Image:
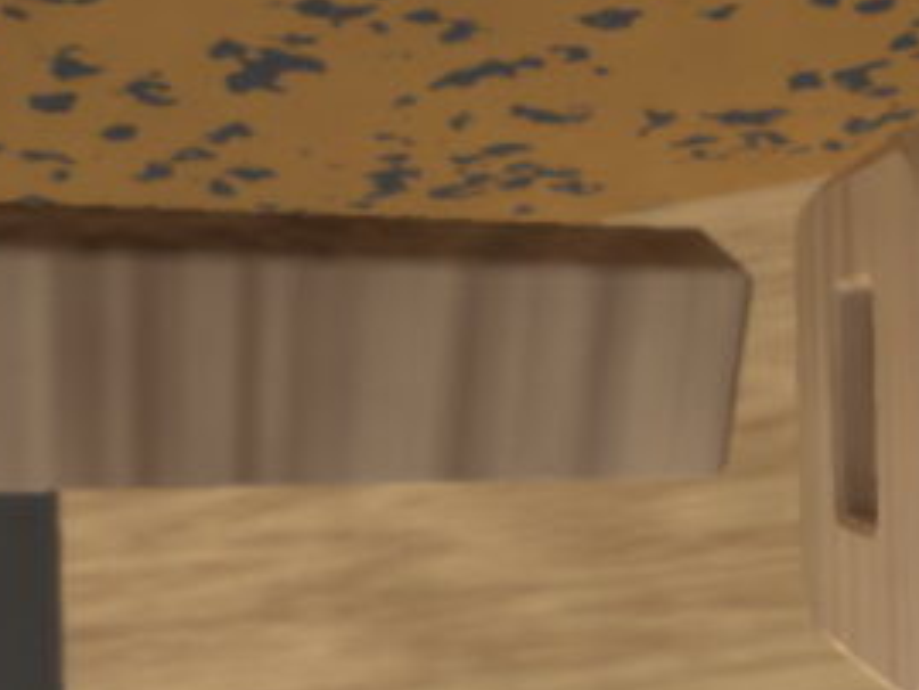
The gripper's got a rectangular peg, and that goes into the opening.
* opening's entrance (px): (852, 405)
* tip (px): (718, 351)
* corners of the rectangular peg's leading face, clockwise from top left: (710, 241), (754, 280), (727, 464), (687, 414)
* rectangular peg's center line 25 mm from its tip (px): (429, 348)
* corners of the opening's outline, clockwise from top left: (830, 292), (870, 282), (875, 531), (835, 515)
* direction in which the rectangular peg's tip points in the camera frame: [0.95, 0.00, 0.33]
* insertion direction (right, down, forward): [0.99, -0.02, 0.12]
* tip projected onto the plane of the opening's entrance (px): (830, 349)
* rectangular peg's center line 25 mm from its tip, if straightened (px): (425, 357)
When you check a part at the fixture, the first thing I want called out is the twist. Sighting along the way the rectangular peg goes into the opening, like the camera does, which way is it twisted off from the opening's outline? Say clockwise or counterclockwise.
clockwise
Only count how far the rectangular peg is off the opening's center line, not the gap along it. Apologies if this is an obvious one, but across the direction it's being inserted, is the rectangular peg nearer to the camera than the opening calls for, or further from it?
further
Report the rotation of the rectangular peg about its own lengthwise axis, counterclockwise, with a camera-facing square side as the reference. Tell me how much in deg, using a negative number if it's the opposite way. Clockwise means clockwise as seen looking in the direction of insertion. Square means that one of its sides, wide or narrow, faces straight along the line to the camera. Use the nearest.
-20
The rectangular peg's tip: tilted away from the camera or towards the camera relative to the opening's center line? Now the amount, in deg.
12° away
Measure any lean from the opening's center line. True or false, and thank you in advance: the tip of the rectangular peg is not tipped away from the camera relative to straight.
False
